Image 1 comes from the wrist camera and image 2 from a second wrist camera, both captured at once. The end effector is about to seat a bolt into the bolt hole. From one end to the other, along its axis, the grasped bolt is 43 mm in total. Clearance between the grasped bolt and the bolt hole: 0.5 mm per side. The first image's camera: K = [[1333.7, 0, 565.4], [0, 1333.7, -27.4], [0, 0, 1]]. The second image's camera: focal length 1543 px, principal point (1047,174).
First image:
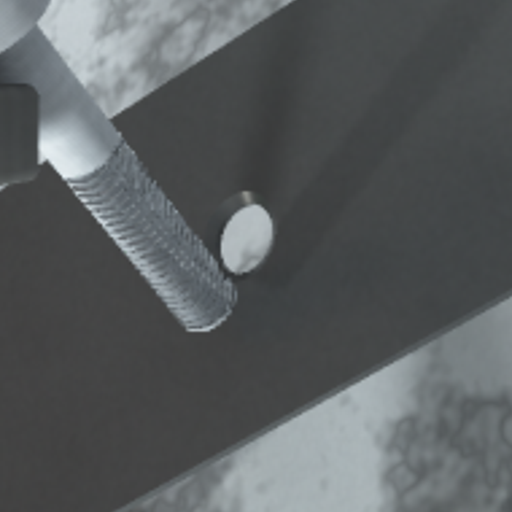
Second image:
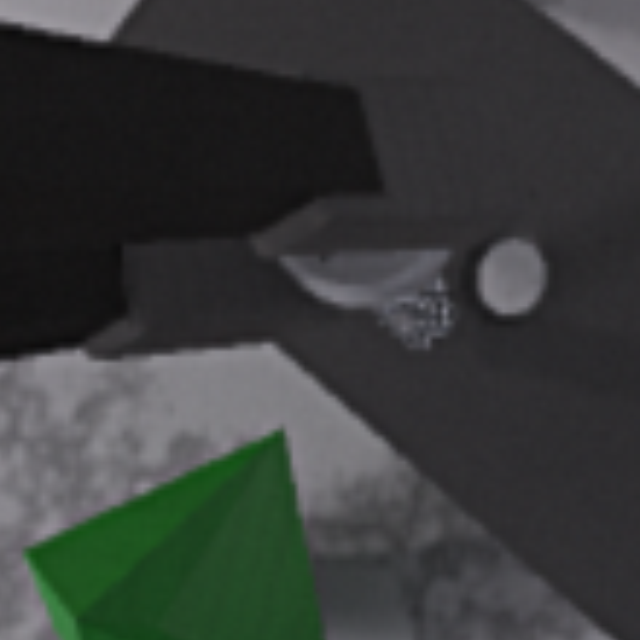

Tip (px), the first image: (209,307)
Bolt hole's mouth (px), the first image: (239,236)
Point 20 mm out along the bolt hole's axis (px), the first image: (92,190)
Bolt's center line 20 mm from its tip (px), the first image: (104,172)
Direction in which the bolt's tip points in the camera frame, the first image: [0.30, 0.74, 0.60]
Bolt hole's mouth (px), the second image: (505,276)
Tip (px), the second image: (421,315)
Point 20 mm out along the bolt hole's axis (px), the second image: (381,262)
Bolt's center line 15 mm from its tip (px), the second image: (404,285)
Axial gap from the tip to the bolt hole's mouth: 3.0 mm
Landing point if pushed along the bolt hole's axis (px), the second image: (439,316)
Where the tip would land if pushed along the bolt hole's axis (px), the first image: (230,312)
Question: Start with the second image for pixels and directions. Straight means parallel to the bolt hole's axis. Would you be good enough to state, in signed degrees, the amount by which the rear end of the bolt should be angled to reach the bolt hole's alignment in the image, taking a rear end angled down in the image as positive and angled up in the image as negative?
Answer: +9.6°
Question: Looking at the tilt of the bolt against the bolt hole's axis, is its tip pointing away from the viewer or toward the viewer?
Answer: Away
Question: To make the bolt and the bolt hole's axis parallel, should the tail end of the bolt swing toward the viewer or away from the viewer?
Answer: Away
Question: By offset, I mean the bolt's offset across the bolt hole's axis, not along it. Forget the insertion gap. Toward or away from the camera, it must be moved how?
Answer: Toward the camera
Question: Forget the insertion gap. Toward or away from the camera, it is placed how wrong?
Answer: Too far away from the camera
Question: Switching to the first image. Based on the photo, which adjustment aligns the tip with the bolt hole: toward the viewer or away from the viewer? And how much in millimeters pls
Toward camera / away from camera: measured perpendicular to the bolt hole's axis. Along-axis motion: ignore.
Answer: 2.0 mm away
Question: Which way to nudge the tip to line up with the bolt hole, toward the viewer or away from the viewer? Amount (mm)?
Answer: 2.0 mm away
